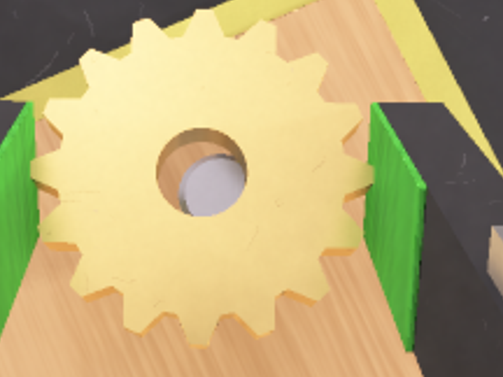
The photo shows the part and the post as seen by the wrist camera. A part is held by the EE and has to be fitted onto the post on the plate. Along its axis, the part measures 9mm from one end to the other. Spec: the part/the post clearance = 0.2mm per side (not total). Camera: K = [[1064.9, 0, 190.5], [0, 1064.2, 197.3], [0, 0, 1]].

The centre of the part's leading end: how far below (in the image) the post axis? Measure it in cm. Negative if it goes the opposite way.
-0.15
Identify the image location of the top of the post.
[220, 193]
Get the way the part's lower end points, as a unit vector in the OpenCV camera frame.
[0.01, 0.20, 0.98]
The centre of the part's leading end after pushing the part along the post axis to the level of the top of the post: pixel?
[201, 184]
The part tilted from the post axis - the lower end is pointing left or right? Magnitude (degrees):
0 deg
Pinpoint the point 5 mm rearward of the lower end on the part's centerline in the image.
[201, 177]
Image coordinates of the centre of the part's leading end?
[201, 184]
